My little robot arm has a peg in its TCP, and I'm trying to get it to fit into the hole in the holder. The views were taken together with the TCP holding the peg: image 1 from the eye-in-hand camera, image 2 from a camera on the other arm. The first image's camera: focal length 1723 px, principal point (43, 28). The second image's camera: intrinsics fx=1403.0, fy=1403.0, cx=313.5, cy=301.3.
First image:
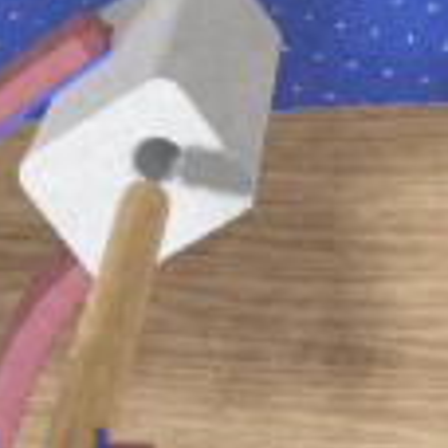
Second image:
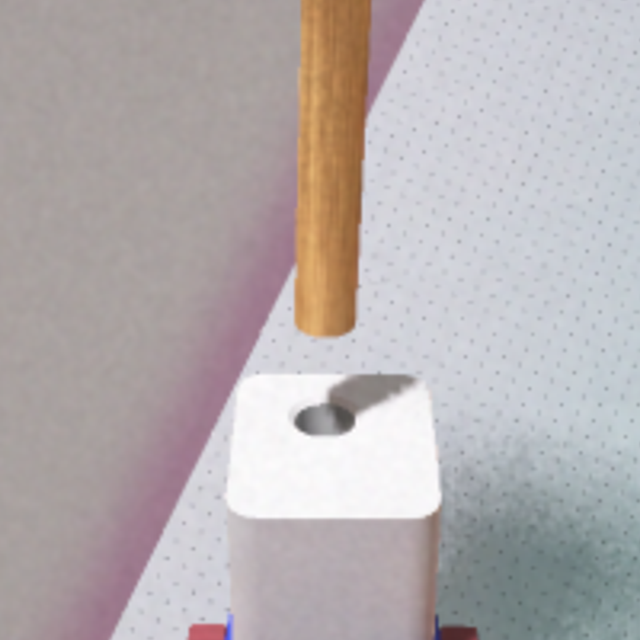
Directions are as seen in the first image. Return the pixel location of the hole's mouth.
(157, 162)
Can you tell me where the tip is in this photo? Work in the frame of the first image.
(145, 203)
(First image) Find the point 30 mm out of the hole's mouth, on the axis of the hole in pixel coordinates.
(113, 307)
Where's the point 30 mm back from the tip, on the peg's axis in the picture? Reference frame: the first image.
(96, 376)
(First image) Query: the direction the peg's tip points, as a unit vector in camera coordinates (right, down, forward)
[0.19, -0.38, 0.90]
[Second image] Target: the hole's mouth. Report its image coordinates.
(325, 415)
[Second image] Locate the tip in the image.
(325, 321)
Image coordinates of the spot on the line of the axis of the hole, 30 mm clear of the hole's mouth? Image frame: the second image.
(325, 86)
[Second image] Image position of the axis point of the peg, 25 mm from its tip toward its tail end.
(335, 32)
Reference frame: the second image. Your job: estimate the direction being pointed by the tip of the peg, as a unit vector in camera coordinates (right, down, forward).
[-0.03, 0.86, 0.52]
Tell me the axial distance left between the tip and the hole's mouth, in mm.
9.4 mm
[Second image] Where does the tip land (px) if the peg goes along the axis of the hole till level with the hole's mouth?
(325, 415)
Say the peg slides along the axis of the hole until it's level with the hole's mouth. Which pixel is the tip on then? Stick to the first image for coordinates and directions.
(157, 162)
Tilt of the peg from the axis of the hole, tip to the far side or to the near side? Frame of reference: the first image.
near side
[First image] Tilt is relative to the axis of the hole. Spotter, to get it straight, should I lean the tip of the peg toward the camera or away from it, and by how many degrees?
Away from the camera, 2°
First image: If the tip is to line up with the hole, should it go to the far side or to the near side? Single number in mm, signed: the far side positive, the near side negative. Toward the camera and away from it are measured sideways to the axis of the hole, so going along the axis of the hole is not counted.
0.0
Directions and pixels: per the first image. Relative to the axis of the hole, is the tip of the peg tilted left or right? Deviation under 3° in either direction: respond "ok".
ok
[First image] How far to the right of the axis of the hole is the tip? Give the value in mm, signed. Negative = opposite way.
0.0
